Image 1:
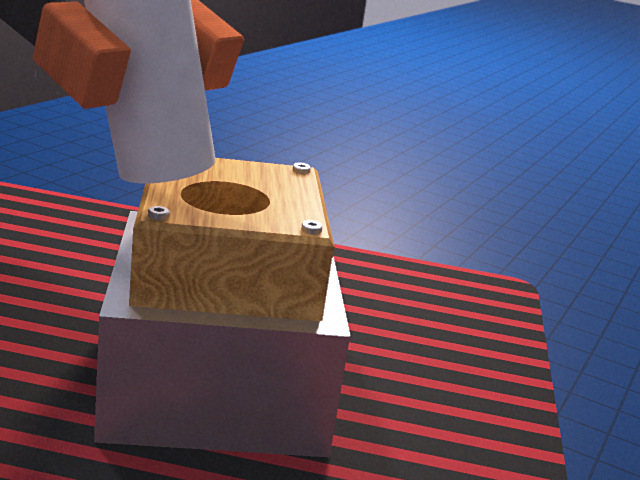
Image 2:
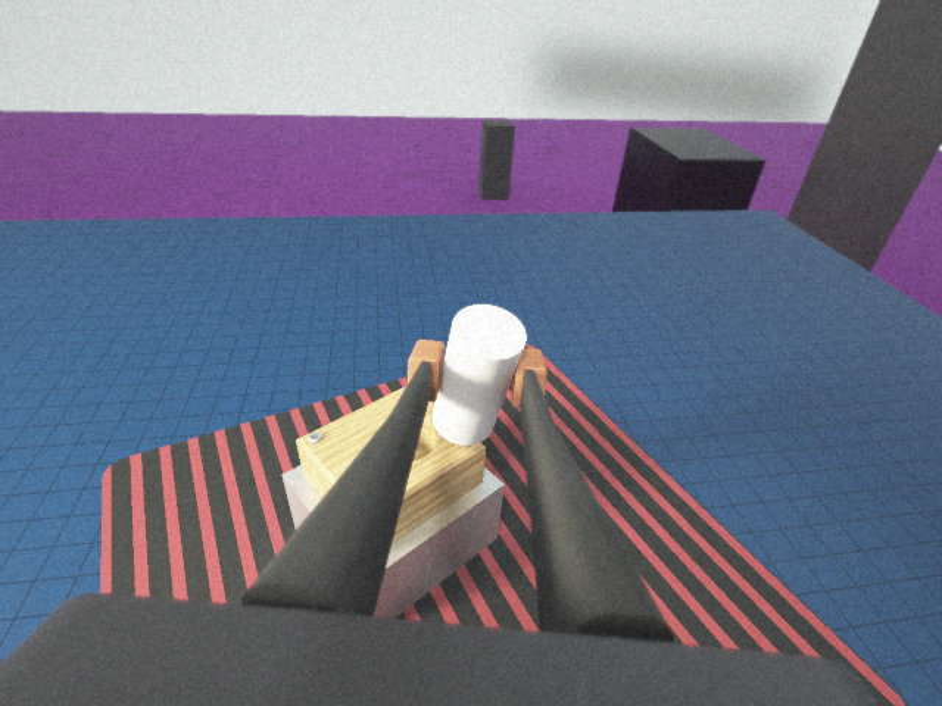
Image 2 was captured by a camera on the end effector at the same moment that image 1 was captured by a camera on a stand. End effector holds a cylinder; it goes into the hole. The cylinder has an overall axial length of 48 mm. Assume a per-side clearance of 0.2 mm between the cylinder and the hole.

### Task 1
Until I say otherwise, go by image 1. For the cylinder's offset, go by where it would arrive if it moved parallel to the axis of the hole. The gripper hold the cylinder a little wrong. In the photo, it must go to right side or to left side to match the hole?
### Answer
Right side
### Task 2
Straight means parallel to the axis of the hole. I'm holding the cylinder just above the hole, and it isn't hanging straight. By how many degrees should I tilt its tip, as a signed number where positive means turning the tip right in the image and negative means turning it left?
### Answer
-14°
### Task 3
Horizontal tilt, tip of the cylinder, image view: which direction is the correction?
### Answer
Left
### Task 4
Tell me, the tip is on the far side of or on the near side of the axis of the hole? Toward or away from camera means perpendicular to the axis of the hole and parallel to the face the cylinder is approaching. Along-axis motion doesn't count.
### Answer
Near side
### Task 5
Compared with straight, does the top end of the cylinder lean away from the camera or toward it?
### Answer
away
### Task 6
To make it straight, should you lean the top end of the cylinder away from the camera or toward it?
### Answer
toward
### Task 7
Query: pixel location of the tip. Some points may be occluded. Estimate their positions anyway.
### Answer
[167, 166]
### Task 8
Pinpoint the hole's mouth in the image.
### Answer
[225, 197]
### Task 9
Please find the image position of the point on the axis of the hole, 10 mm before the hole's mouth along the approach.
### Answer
[229, 161]
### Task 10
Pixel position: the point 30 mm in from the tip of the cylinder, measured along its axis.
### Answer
[145, 41]
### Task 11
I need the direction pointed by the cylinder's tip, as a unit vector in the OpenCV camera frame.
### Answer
[0.11, 0.91, 0.40]
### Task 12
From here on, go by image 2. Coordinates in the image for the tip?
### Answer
[463, 418]
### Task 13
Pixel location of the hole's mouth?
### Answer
[406, 438]
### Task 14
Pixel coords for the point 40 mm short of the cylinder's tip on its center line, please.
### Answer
[484, 347]
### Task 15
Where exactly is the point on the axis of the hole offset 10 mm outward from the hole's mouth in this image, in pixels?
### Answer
[405, 420]
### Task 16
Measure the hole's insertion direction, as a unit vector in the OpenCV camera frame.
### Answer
[-0.05, 0.80, 0.59]
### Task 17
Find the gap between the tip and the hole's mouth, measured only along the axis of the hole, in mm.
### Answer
12.5 mm
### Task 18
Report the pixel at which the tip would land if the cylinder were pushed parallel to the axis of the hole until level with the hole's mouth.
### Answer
[462, 442]
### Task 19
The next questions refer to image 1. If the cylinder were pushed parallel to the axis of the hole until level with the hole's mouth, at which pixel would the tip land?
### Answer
[164, 214]
